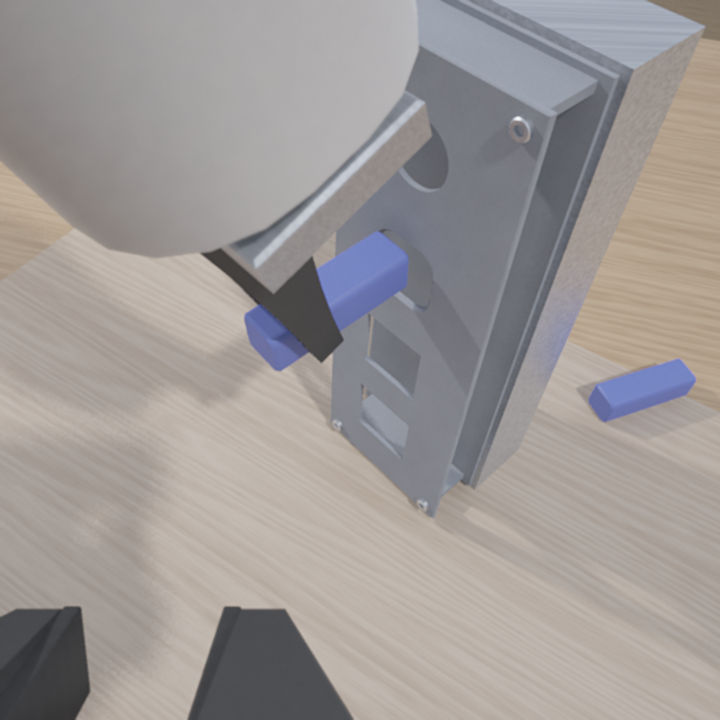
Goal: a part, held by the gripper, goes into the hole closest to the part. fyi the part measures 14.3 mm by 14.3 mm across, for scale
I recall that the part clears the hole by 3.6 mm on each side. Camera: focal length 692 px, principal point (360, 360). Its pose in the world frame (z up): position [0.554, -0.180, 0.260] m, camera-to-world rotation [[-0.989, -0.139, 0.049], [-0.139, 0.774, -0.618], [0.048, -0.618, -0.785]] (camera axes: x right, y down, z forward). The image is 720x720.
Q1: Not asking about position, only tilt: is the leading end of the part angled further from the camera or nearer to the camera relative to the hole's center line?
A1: nearer
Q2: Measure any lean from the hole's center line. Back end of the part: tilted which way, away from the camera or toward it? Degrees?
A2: Away from the camera, 6°
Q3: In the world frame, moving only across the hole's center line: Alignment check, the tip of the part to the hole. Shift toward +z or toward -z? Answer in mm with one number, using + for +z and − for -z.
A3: -5.2
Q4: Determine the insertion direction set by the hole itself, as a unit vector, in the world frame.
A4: [-0.62, -0.78, 0.00]
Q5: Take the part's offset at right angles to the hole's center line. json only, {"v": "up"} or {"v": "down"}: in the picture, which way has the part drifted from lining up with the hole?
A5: {"v": "up"}
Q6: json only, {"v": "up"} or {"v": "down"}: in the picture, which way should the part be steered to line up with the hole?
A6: {"v": "down"}
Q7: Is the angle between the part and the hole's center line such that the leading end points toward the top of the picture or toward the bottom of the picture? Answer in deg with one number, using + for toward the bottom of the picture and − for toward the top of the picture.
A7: 0
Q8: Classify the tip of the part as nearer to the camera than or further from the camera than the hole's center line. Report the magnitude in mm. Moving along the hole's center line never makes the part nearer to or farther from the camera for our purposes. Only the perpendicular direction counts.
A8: 3.2 mm nearer
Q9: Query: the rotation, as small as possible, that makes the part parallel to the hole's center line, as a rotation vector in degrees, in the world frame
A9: [4, -3, 3]
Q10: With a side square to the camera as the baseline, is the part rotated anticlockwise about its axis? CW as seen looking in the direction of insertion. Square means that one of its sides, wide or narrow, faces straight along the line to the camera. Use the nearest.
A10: yes
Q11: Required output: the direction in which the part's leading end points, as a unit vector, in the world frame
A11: [-0.66, -0.74, 0.09]
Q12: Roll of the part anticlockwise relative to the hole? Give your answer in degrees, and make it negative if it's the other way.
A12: 0
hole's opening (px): (402, 271)
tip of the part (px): (393, 258)
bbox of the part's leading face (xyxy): [378, 230, 408, 285]
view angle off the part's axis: 62°
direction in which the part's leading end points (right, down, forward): [0.76, -0.54, 0.36]
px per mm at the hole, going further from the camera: 1.9
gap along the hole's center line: 2.3 mm
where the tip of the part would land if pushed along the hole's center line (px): (398, 254)
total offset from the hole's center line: 5.6 mm
